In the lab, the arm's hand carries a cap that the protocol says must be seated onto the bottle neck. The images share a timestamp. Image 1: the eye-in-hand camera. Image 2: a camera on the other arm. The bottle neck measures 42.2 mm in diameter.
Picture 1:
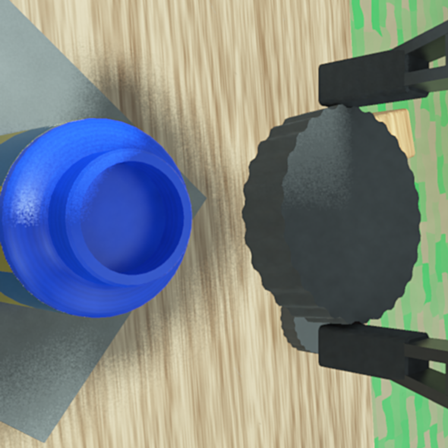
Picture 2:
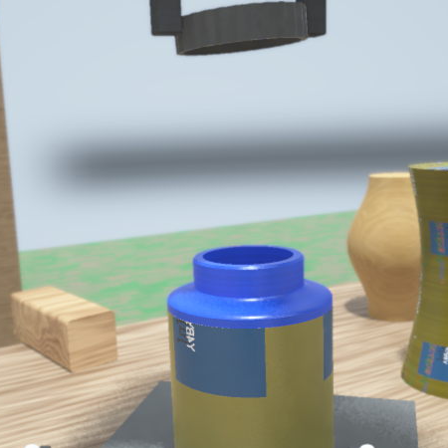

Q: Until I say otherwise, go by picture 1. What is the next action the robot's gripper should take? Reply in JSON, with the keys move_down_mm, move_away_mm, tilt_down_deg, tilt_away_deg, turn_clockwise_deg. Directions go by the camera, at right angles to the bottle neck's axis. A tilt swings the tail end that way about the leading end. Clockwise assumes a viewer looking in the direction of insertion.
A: {"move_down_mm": 0.0, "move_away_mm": 0.0, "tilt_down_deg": 4, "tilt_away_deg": 0, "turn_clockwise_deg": 0}
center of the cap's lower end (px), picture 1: (322, 217)
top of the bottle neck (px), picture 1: (135, 218)
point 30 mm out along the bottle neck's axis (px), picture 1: (196, 217)
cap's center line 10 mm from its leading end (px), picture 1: (356, 214)
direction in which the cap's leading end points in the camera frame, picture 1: [-0.78, 0.07, 0.62]
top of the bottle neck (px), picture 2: (247, 254)
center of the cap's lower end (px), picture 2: (241, 47)
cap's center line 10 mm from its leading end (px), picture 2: (238, 18)
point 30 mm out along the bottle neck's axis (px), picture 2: (245, 176)
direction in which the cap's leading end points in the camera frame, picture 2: [0.11, 0.97, 0.20]
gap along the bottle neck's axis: 76.4 mm
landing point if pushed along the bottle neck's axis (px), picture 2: (247, 254)
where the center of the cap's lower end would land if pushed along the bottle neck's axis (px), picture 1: (135, 218)
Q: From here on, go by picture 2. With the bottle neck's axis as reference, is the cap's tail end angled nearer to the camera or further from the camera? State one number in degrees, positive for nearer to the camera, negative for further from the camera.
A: 1.6
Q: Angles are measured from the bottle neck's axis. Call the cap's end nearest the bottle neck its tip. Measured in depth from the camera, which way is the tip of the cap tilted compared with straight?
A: Away from the camera
